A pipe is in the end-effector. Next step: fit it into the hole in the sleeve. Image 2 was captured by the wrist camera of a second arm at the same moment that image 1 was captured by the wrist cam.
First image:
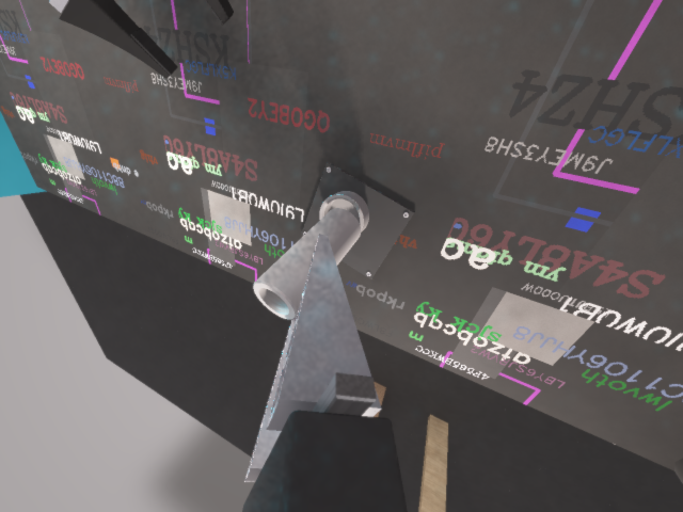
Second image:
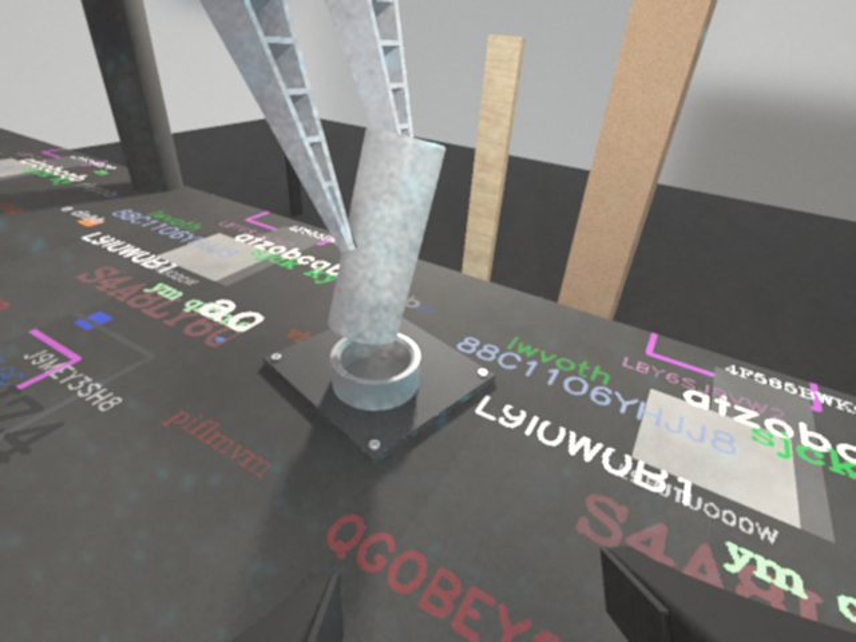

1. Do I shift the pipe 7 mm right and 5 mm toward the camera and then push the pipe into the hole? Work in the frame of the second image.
No. Swing the pipe's rear end 12° left and 11° toward the camera, pivoting on its tip. Then make that move, and guide it straight in.
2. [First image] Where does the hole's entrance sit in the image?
[340, 218]
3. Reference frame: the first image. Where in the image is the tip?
[343, 225]
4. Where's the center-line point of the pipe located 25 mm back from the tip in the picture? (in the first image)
[329, 241]
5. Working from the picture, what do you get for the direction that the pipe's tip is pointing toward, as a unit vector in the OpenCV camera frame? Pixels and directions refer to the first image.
[0.47, -0.61, 0.64]
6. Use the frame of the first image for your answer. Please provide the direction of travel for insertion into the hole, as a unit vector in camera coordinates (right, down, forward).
[0.39, -0.41, 0.83]
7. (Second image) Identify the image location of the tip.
[363, 328]
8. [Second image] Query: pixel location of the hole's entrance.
[376, 354]
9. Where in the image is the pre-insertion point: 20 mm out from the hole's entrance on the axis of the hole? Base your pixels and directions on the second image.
[376, 323]
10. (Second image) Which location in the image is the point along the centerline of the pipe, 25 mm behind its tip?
[373, 284]
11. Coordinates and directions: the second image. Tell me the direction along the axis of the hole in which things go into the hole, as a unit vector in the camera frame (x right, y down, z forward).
[-0.06, 0.84, 0.54]
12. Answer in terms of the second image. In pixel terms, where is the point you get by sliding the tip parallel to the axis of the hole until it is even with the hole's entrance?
[363, 348]
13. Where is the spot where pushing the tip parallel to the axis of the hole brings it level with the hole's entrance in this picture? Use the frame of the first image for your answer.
[348, 221]
